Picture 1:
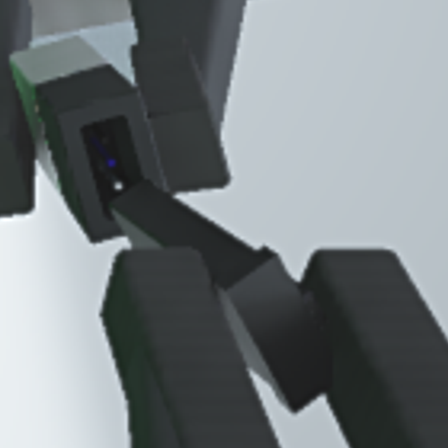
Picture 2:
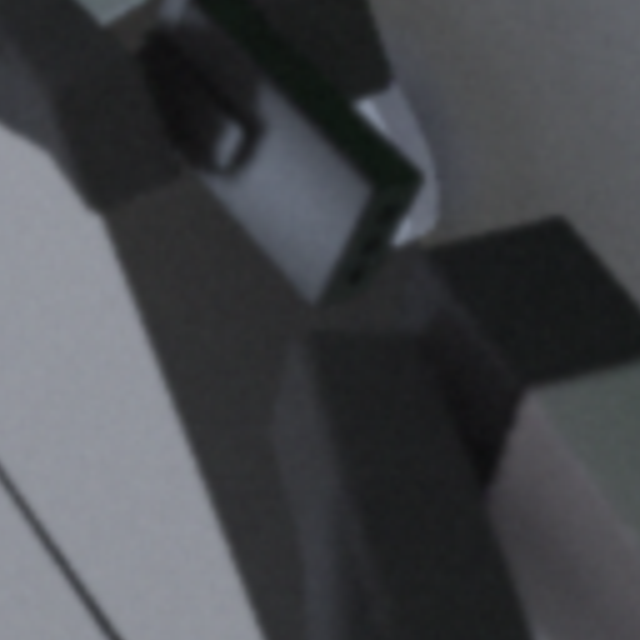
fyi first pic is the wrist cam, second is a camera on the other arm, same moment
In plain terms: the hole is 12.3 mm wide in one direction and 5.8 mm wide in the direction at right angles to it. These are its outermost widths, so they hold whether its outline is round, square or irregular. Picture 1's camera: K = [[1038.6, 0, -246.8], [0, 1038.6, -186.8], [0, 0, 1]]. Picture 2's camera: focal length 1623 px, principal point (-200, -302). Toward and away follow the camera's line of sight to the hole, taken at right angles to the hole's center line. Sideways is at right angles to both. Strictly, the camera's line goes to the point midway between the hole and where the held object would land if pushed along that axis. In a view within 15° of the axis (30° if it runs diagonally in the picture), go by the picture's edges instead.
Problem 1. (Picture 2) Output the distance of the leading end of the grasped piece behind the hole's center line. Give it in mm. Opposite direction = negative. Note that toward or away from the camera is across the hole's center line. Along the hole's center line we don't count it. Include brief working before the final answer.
Picture 2: tip at (371, 244), hole at (460, 317)
Picture 1: tip at (151, 234), hole at (115, 167)
Let g be the gap along the axis, d the offset away from picture 2's camera, and s the offset to the right in picture 2
s ≈ -2.0 mm
In picture 2 it looks 6.7 mm out along the axis: 0.89 g - 0.45 d = 6.7
In picture 1 it looks -1.7 mm across the axis (right is positive): -0.84 d - 0.55 s = -1.7
Solving: g = 9.2 mm, d = 3.3 mm
Answer: 3.3
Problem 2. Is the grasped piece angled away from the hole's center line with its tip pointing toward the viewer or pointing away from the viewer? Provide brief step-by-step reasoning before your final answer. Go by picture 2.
Tip at (371, 244)
20 mm back along its center line: (195, 59)
If it were straight, that would be at (234, 50)
The difference has a component of 17.7 px toward the viewer
At about 7.93 px/mm, that's 17.7 / 7.93 = 2.2 mm
Its tail end leans asin(2.2 / 20) = 6° that way, so its tip points away from the viewer
Answer: Away
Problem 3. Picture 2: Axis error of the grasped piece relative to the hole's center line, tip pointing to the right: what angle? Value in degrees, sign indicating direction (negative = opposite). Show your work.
Tip at (371, 244)
20 mm back along its center line: (195, 59)
If it were straight, that would be at (234, 50)
The difference has a component of 35.9 px to the left
At about 12.5 px/mm, that's 35.9 / 12.5 = 2.9 mm
Its tail end leans asin(2.9 / 20) = 8° that way, so its tip points to the right
Answer: 8
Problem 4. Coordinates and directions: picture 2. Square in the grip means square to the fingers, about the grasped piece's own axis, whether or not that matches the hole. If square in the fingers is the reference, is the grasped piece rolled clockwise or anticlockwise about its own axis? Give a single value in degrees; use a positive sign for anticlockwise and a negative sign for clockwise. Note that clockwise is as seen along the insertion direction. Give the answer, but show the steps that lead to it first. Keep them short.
Across its tip, its midline runs from (340, 305) to (404, 181)
Square in the fingers, that would run from (374, 288) to (369, 198)
So it's rolled about 30° anticlockwise
Answer: 30
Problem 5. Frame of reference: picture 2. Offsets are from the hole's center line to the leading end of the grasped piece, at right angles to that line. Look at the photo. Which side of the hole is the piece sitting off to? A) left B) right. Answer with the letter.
A
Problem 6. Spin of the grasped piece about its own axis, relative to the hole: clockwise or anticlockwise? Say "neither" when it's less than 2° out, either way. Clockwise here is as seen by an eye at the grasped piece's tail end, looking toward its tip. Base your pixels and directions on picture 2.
Anticlockwise
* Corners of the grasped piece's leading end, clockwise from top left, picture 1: (106, 202), (146, 175), (195, 265), (156, 292)
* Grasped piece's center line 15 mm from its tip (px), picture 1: (234, 296)
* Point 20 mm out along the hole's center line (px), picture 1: (182, 248)
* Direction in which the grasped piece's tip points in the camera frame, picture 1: [-0.16, 0.00, 0.99]
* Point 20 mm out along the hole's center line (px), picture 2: (299, 97)
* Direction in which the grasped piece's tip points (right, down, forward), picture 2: [0.44, 0.49, -0.76]
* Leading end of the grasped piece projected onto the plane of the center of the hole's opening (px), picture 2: (449, 354)
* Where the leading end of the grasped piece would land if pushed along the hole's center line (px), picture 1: (122, 198)
